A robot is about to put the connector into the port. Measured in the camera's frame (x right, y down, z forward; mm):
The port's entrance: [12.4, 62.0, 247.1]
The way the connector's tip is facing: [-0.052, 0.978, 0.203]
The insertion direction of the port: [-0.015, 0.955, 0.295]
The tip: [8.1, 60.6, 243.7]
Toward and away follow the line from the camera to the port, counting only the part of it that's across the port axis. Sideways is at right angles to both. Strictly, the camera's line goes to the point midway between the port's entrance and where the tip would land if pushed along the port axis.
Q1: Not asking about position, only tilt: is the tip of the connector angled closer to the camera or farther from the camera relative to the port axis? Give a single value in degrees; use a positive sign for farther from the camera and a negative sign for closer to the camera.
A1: -6

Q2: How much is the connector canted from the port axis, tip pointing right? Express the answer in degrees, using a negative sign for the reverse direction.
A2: -2

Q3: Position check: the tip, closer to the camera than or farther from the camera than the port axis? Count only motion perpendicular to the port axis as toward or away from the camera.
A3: closer

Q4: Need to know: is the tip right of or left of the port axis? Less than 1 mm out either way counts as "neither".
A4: left
